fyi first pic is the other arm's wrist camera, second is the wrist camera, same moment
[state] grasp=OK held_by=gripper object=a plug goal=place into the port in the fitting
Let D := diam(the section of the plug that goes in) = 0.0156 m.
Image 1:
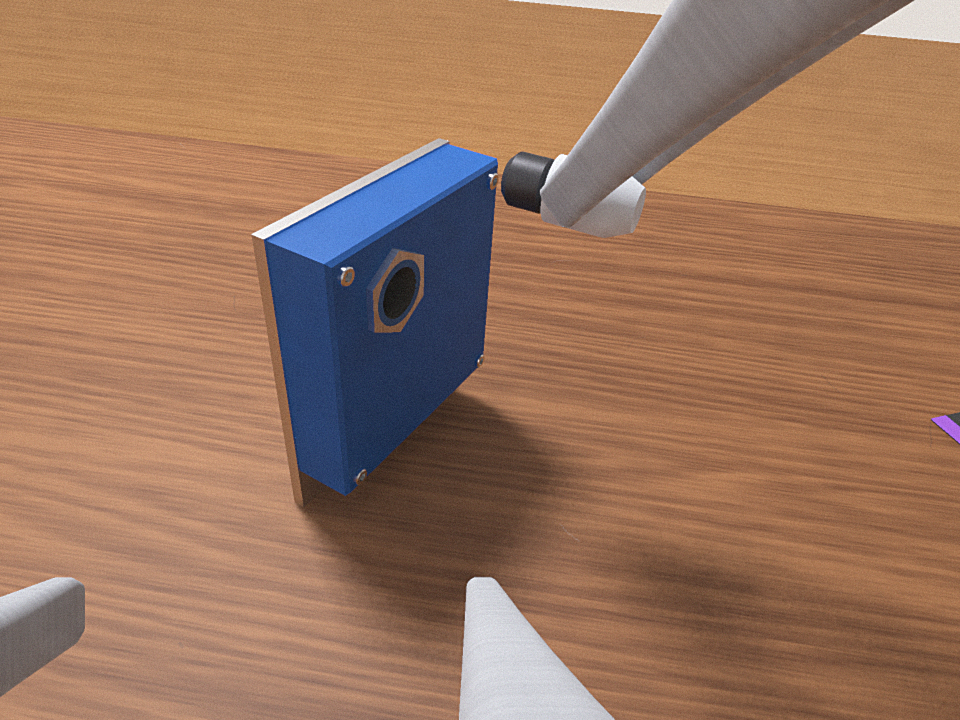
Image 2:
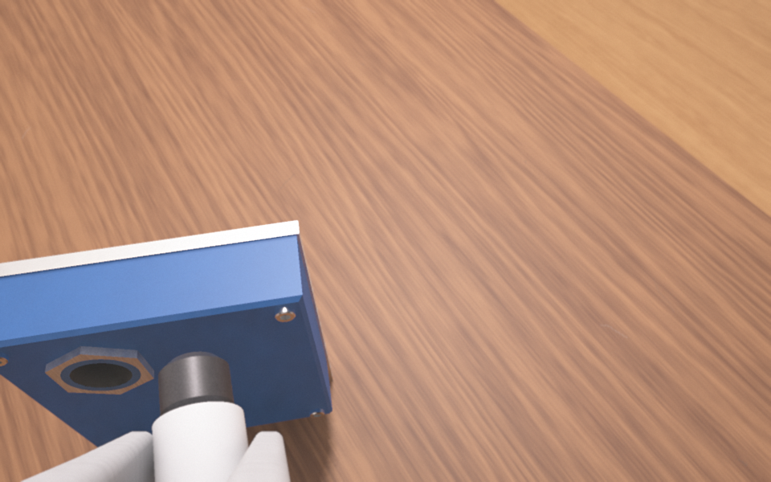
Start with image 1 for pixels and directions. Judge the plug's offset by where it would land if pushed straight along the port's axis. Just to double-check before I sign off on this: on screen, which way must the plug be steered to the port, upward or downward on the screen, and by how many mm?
Downward, 42 mm
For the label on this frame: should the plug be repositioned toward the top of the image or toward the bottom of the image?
Bottom
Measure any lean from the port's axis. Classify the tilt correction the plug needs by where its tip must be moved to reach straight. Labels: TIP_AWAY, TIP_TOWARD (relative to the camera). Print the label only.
TIP_AWAY
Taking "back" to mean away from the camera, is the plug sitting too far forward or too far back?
too far back
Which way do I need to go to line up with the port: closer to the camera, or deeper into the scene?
Closer to the camera.
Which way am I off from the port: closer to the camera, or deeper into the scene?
Deeper into the scene.
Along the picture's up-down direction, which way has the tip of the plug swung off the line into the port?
Downward
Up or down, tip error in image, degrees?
Down 3°
